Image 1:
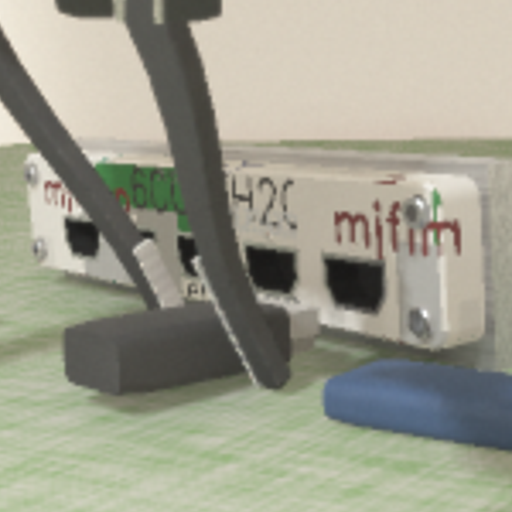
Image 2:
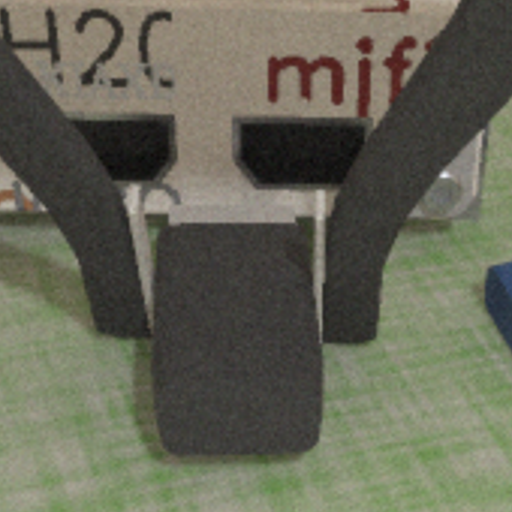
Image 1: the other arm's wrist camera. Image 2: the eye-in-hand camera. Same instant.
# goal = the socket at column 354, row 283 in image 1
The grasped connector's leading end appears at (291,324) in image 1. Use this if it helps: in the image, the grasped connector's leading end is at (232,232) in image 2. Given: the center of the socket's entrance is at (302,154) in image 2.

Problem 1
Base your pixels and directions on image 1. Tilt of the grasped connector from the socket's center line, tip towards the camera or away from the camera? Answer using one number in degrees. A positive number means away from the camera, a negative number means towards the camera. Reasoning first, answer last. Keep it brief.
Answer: If it were straight, the grasped connector would be seen about 55° from end-on
It's seen about 52° from end-on
Its rear end leans 55 - 52 = 3° towards the camera, so its tip points away from the camera
Answer: 3

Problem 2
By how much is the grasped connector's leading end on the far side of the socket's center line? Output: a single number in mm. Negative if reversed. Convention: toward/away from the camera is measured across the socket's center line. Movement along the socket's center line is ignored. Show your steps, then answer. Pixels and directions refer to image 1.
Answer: Image 1: tip at (291,324), socket at (354,283)
Image 2: tip at (232,232), socket at (302,154)
Let g be the gap along the axis, d the offset away from image 1's camera, and s the offset downward in image 1
s ≈ 5.2 mm
In image 1 it looks 13.9 mm out along the axis: 0.79 g + 0.61 d - 0.01 s = 13.9
In image 2 it looks -10.2 mm across the axis (right is positive): -0.97 d + 0.23 s = -10.2
Solving: g = 8.6 mm, d = 11.7 mm
Answer: 11.7

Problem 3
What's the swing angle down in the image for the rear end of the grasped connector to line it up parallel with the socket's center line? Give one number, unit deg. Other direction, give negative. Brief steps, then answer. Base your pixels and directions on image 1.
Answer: Tip at (291,324)
30 mm back along its center line: (169,346)
If it were straight, that would be at (165,352)
The difference has a component of 5.2 px up in the image
At about 5.27 px/mm, that's 5.2 / 5.27 = 1.0 mm
Its rear end leans asin(1.0 / 30) = 2° that way, so its tip points down in the image
Answer: 2

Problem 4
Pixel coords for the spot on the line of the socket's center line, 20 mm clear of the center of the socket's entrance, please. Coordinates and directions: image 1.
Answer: (272,301)

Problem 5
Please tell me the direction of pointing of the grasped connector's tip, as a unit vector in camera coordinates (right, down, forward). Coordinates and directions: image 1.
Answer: [0.78, -0.13, 0.61]

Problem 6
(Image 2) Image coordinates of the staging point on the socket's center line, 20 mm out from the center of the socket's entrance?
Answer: (302,223)

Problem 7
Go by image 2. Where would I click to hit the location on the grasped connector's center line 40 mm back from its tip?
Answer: (238,383)

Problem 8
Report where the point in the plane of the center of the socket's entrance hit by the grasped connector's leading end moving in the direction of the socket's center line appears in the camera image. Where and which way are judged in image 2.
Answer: (234,203)

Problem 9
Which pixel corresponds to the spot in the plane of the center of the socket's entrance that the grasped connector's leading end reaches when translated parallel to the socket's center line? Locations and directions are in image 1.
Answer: (325,316)

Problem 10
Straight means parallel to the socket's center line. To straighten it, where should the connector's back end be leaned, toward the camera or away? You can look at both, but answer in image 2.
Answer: It should be leaned away from the camera.
